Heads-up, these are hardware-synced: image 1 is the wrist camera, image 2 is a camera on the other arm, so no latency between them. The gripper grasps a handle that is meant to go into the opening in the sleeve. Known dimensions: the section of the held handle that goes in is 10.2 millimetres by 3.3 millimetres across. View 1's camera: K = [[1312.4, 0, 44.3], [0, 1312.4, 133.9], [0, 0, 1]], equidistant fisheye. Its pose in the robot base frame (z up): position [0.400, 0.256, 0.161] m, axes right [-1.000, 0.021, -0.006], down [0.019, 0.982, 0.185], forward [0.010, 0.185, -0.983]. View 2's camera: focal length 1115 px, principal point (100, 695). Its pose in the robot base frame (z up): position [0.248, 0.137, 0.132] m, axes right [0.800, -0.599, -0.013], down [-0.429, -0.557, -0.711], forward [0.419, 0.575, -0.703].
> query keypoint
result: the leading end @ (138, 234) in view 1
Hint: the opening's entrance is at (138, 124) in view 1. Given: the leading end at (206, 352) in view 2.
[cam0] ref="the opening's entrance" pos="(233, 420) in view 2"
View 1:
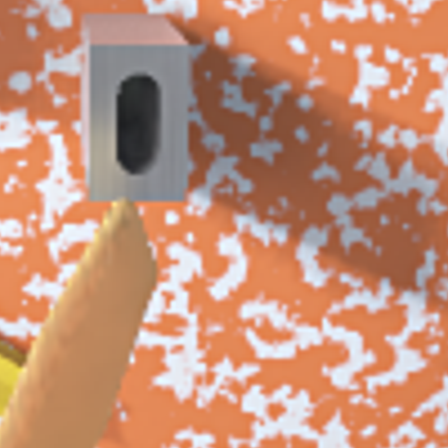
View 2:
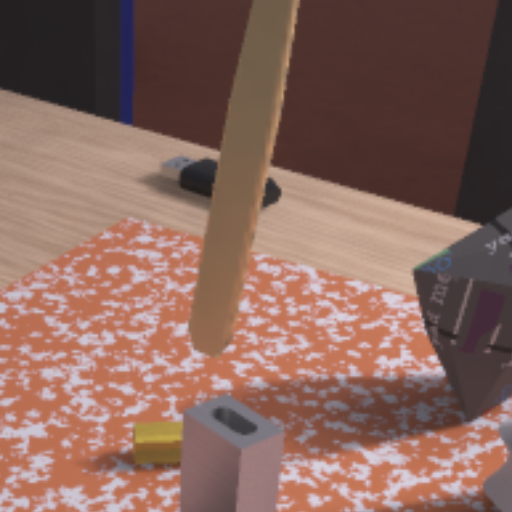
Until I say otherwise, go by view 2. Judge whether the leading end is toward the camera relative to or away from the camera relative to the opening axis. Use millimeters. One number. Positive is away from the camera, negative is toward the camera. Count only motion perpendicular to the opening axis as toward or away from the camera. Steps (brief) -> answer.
Leading end at (206, 352), opening at (233, 420)
Gap along the axis ≈ 10.5 mm
Pushed straight in, it lands at (203, 398)
Its miss has a component of 20.5 px away from the camera
Scale that way ≈ 2.49 px/mm
Offset = 20.5 / 2.49 = 8.2 mm
Answer: 8.2
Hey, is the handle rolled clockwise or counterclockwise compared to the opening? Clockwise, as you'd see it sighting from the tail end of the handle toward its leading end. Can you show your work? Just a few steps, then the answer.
Across its leading end, its midline runs from (193, 347) to (218, 357)
Matched to the opening, that would run from (196, 346) to (215, 358)
So it's rolled about 20° counterclockwise
Answer: Counterclockwise
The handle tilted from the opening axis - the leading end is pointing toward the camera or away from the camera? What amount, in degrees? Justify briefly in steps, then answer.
If it were straight, the handle would be seen about 62° from end-on
It's seen about 69° from end-on
Its tail end leans 69 - 62 = 7° away from the camera, so its leading end points toward the camera
Answer: Toward, 7°
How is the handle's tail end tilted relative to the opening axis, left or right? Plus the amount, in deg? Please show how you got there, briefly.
Leading end at (206, 352)
50 mm back along its center line: (260, 81)
If it were straight, that would be at (221, 85)
The difference has a component of 38.3 px right
At about 5.73 px/mm, that's 38.3 / 5.73 = 6.7 mm
Its tail end leans asin(6.7 / 50) = 8° that way, so its leading end points left
Answer: Right, 8°
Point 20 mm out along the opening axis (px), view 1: (151, 159)
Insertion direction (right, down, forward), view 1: [0.01, -0.19, 0.98]
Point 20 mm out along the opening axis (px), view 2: (240, 329)
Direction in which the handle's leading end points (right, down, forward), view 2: [-0.13, 0.77, 0.63]
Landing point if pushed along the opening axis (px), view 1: (132, 211)
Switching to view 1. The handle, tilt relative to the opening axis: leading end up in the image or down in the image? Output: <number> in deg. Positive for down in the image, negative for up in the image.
0
